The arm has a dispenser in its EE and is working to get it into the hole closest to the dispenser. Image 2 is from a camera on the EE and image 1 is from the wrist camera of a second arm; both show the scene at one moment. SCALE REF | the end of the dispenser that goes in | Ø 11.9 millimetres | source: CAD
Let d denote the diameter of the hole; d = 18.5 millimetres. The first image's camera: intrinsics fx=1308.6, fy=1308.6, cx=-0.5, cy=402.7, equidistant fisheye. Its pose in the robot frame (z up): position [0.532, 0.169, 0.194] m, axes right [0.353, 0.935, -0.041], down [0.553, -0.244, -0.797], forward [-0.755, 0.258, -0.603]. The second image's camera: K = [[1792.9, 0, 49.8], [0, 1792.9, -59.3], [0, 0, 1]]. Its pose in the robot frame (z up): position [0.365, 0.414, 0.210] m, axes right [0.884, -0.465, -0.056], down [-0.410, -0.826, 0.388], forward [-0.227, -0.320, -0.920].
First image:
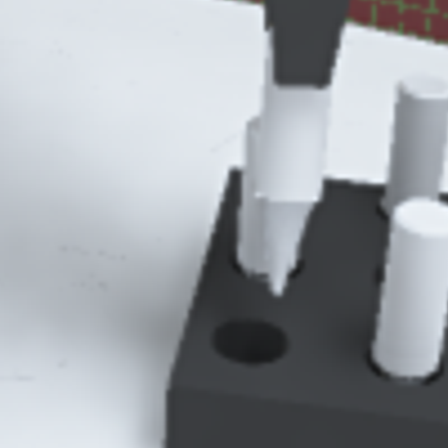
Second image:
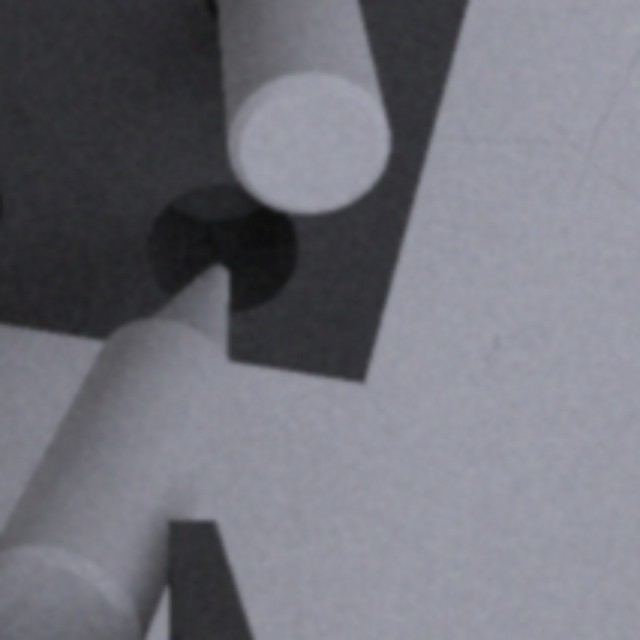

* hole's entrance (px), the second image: (222, 250)
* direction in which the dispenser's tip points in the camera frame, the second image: [0.31, -0.32, 0.89]
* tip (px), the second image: (217, 274)
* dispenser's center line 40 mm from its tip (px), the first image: (294, 117)
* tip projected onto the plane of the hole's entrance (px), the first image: (271, 339)
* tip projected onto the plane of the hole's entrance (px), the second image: (214, 213)
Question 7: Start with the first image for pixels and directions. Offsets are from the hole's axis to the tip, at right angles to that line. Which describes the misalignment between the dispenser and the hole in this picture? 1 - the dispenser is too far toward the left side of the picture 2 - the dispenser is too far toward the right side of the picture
2
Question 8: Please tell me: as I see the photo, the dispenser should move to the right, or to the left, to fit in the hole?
To the left
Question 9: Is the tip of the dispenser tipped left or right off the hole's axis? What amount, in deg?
left, 2°
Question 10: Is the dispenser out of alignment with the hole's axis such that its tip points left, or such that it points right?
left
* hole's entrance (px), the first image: (250, 341)
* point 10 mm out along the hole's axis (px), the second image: (225, 297)
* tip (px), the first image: (276, 291)
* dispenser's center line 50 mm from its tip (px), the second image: (88, 550)
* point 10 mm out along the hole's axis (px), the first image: (253, 304)
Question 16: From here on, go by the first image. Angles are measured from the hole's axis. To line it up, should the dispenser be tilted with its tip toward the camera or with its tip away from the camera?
Tilt it 15° with its tip away from the camera.
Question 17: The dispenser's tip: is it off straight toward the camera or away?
Toward, by 15°.
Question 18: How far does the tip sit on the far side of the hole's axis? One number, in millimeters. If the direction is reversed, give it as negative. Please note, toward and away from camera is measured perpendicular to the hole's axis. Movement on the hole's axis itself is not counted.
1.6
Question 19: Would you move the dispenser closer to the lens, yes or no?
Yes
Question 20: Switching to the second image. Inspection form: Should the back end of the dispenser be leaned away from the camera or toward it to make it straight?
The back end should be leaned 4° away from the camera.
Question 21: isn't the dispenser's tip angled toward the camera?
no
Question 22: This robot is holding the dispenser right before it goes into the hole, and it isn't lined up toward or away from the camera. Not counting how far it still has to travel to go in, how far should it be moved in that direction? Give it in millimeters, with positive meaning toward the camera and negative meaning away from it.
-5.2 mm
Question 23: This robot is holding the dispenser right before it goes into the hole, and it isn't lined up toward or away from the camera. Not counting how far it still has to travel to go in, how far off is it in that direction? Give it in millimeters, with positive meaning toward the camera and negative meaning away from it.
+5.2 mm
